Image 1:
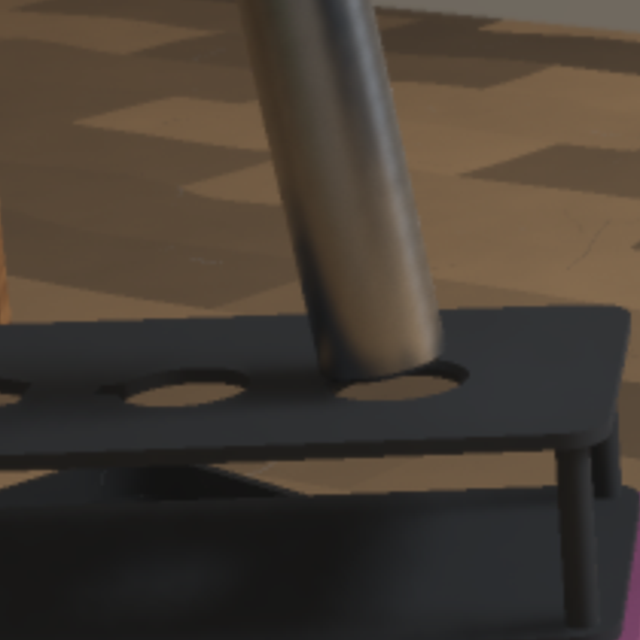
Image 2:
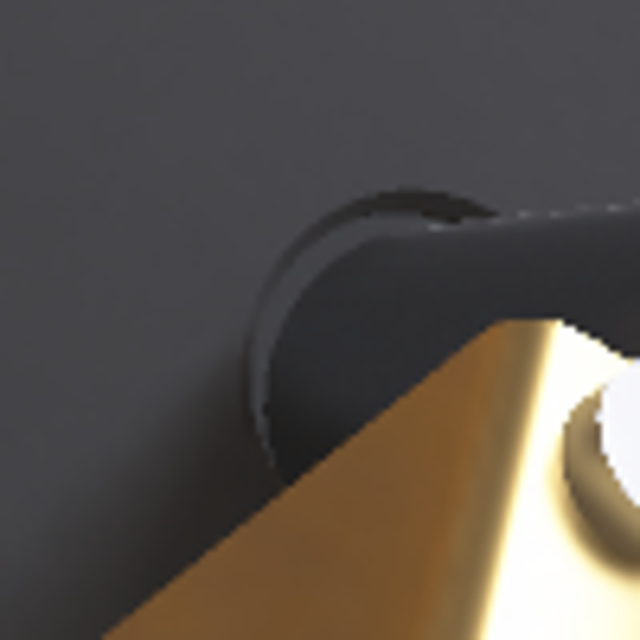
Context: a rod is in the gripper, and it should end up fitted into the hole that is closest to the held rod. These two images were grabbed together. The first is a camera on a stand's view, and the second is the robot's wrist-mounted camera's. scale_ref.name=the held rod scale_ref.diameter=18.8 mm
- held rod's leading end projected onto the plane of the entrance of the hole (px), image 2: [403, 398]
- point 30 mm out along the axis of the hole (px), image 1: [382, 187]
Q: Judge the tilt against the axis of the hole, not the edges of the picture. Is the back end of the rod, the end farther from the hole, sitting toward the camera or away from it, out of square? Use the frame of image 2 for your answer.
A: Toward the camera
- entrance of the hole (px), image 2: [416, 373]
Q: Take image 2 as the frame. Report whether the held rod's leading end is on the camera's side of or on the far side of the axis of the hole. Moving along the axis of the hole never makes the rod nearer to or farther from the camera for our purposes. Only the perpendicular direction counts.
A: camera's side
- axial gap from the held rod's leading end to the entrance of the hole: 2.3 mm
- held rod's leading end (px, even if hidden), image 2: [420, 394]
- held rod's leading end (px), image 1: [385, 365]
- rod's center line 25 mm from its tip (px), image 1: [350, 207]
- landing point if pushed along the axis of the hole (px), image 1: [386, 380]
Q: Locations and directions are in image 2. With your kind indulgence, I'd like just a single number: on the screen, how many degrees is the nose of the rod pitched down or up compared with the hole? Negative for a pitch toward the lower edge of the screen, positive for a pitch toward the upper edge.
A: +4.6°
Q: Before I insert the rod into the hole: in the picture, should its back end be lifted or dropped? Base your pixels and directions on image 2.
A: Lifted
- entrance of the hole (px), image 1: [397, 379]
